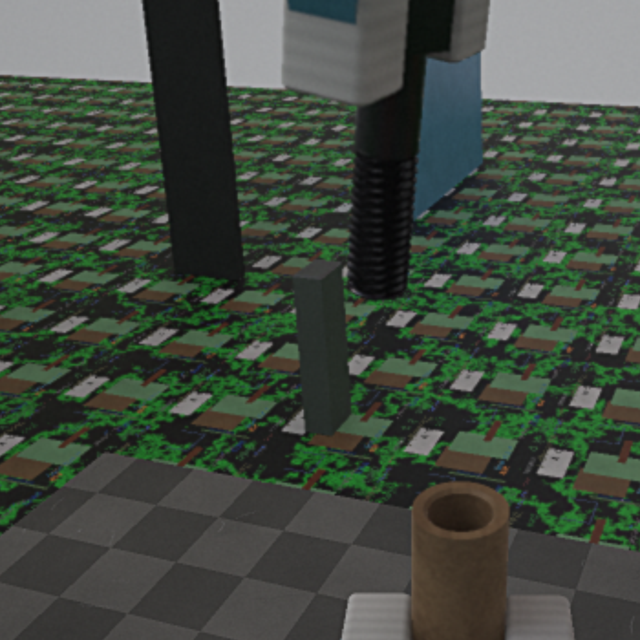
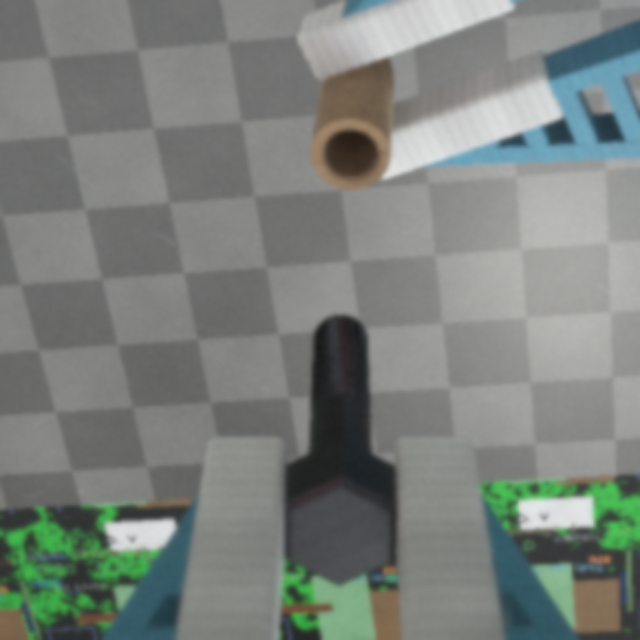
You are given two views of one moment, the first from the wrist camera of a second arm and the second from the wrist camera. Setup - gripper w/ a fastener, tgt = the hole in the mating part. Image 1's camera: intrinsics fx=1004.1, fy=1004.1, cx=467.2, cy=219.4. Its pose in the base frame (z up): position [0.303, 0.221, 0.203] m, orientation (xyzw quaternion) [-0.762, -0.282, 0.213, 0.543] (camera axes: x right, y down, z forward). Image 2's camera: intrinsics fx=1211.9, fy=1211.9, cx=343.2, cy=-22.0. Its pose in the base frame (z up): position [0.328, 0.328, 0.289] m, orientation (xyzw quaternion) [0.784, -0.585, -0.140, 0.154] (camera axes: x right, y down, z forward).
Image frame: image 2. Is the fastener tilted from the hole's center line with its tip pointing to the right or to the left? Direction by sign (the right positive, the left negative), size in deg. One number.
-3
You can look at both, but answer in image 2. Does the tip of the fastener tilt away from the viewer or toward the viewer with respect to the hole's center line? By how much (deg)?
Away, 7 degrees
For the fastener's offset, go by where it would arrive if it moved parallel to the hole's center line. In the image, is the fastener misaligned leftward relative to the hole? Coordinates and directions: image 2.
No
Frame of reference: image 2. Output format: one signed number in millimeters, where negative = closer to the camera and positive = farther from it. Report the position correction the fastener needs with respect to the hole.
-12
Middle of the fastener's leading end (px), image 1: (376, 287)
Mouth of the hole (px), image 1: (460, 509)
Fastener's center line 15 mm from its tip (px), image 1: (384, 178)
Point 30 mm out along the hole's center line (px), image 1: (464, 298)
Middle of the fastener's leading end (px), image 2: (340, 337)
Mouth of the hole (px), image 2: (350, 155)
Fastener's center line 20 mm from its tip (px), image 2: (340, 425)
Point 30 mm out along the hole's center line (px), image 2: (339, 267)
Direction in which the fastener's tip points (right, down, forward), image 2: [0.00, -0.26, 0.96]
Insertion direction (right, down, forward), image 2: [0.05, -0.37, 0.93]
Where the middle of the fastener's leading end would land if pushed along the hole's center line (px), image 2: (350, 221)
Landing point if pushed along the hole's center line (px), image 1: (379, 485)
